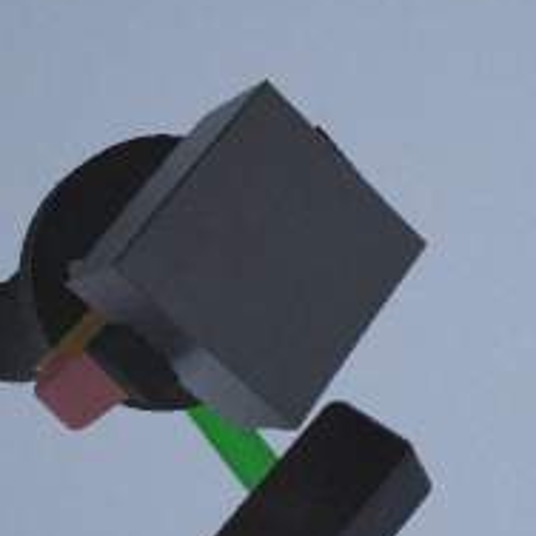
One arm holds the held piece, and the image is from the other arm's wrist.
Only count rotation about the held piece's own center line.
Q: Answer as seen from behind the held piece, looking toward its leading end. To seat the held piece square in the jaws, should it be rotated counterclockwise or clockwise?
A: counterclockwise

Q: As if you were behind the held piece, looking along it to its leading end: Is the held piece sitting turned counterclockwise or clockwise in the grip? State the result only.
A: clockwise

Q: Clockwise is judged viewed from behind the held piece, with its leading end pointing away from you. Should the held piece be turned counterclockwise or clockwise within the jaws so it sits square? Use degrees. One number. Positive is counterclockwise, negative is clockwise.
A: 5
